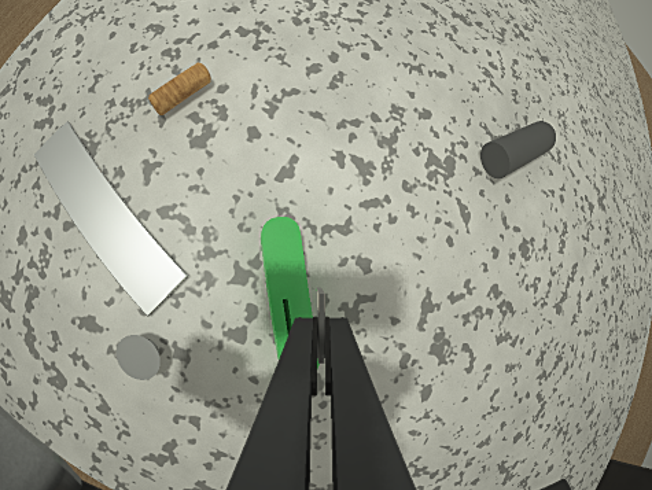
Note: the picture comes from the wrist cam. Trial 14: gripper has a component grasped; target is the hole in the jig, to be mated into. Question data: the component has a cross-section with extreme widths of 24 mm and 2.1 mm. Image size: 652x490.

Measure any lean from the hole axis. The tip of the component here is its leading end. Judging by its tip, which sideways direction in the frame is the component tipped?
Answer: Right
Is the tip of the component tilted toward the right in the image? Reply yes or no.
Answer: yes
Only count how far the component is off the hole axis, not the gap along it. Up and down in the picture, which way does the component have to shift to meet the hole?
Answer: Down
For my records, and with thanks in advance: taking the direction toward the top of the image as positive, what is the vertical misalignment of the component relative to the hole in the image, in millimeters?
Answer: +7.3 mm
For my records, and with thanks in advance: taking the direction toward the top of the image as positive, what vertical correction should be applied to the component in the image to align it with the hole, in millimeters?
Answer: -7.3 mm
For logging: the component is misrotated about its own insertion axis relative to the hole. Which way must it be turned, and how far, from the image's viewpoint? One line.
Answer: counterclockwise 9 degrees
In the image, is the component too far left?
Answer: No
